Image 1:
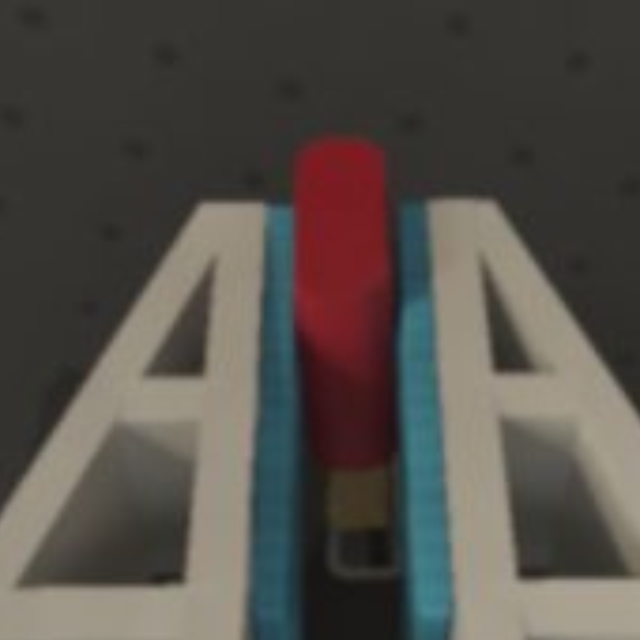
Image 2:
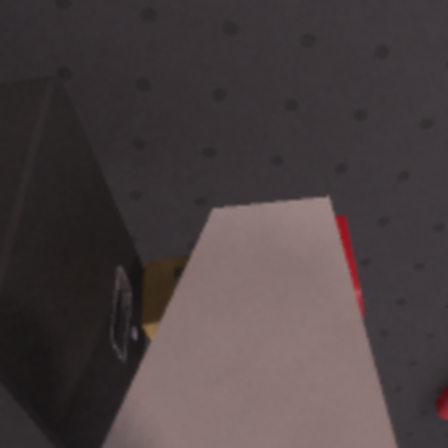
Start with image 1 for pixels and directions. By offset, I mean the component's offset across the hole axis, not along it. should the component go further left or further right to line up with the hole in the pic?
further right
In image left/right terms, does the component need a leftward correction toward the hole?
No
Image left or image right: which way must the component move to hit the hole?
Image right
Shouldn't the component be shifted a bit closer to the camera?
Yes
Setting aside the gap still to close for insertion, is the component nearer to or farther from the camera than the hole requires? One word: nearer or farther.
farther
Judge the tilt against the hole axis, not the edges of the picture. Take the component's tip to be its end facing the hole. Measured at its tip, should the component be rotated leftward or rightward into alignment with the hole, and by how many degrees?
Leftward, 2.5°
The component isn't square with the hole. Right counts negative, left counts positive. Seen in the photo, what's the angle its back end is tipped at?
2.5°
